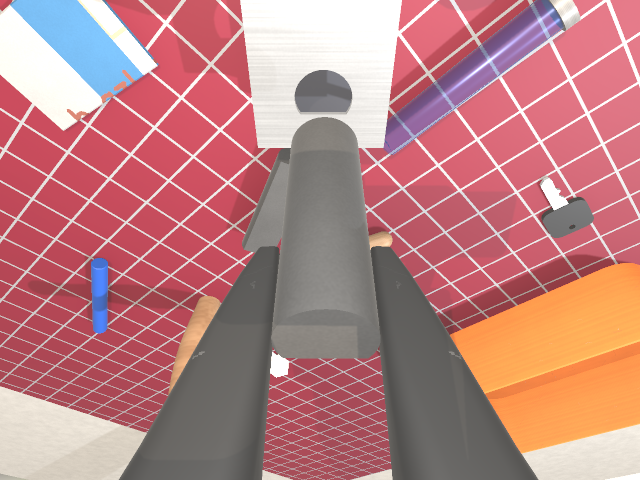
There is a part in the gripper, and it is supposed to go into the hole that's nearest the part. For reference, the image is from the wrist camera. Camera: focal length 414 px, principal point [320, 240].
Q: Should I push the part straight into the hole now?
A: Yes. It's lined up and straight, so guide it straight in.

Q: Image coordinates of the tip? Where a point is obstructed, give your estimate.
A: [324, 147]

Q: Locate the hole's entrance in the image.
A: [323, 98]

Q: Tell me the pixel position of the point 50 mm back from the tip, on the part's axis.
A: [325, 262]

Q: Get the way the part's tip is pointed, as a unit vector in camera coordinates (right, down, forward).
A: [0.00, -0.69, 0.72]

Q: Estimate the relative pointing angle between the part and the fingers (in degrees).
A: 0.9°

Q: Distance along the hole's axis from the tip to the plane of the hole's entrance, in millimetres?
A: 34.7 mm

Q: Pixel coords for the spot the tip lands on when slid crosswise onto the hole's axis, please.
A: [323, 148]

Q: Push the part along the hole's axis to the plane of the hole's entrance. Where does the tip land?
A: [324, 98]

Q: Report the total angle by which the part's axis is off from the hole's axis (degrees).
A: 0.6°
